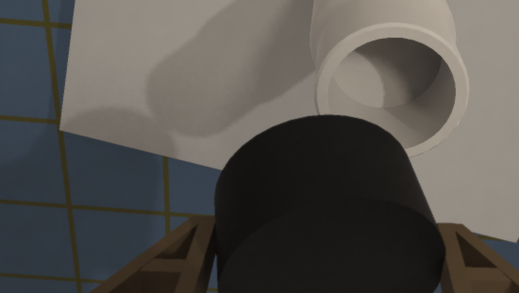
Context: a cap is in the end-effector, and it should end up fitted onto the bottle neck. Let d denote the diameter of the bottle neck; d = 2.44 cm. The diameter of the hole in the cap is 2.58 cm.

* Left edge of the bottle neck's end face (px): (317, 99)
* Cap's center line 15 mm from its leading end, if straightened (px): (310, 266)
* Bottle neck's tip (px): (391, 96)
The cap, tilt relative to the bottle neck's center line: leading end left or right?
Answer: Left
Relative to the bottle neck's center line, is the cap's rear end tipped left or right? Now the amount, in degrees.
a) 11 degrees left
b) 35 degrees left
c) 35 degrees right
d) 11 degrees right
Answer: d
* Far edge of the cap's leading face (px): (318, 257)
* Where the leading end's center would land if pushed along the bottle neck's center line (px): (318, 141)
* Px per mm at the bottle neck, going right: 6.4
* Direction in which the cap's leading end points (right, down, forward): [-0.18, -0.56, 0.81]
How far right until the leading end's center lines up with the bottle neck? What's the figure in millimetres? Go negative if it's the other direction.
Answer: 12.0
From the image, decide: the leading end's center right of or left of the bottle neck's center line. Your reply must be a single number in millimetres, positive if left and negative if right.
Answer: 12.0
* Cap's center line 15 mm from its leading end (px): (334, 278)
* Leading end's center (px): (315, 192)
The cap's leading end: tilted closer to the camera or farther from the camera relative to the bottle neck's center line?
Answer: Closer
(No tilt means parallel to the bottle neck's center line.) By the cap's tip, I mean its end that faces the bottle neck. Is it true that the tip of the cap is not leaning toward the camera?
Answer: No
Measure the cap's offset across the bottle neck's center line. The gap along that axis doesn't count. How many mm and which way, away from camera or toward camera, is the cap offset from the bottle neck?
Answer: 7.7 mm away from the camera.
